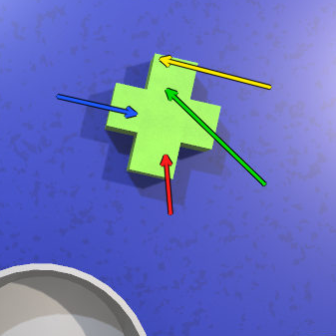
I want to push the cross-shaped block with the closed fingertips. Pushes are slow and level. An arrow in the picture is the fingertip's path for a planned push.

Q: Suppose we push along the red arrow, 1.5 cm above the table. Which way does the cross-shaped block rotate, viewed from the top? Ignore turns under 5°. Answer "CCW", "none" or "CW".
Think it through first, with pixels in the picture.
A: The push goes from (170, 213) to (165, 156).
In the picture, it goes mostly up.
The center of mass is at (161, 118).
The push's line passes through the center of mass.
Pushing up, through the center of mass, slides it with almost no turn.
Answer: none
